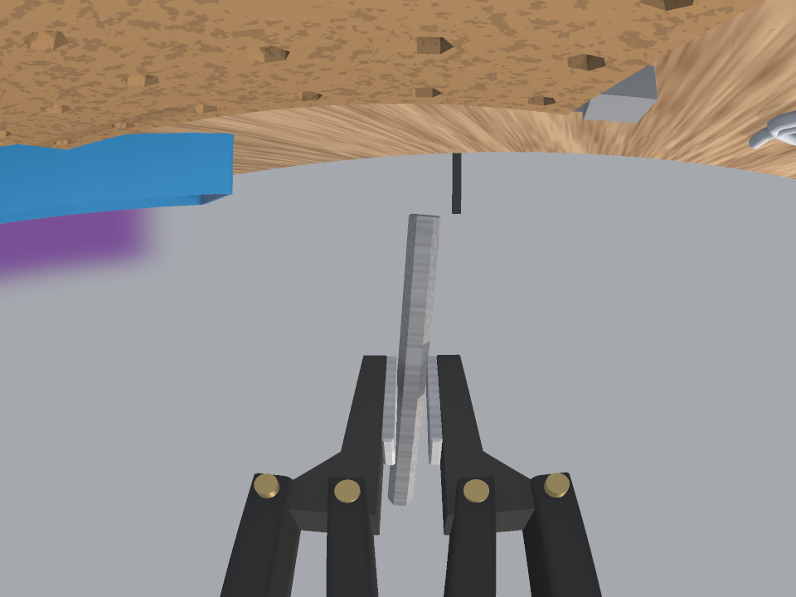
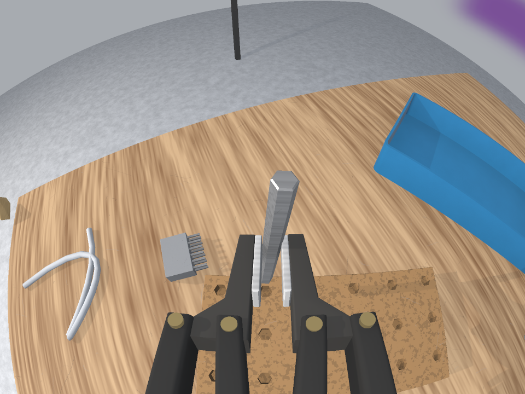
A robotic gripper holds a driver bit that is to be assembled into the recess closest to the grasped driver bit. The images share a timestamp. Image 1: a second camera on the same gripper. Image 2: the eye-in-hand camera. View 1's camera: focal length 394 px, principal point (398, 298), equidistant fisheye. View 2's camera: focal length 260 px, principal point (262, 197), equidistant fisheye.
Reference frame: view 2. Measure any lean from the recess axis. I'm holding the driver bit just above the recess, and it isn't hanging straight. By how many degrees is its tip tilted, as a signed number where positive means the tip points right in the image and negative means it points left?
-3°
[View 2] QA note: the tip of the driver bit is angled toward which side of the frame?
Left
